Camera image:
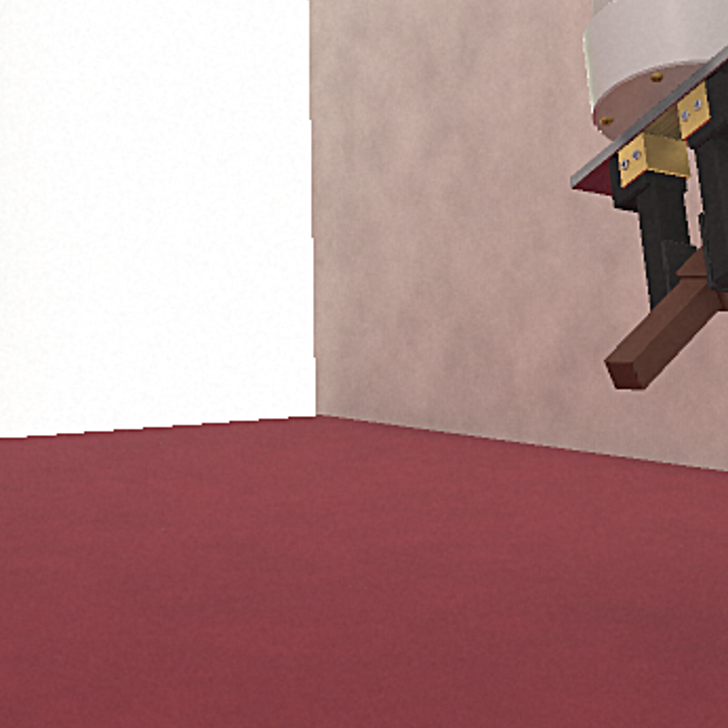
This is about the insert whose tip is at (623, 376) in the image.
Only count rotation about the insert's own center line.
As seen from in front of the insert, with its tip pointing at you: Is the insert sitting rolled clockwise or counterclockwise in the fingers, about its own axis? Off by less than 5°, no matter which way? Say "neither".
clockwise
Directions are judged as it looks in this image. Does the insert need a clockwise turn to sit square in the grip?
no
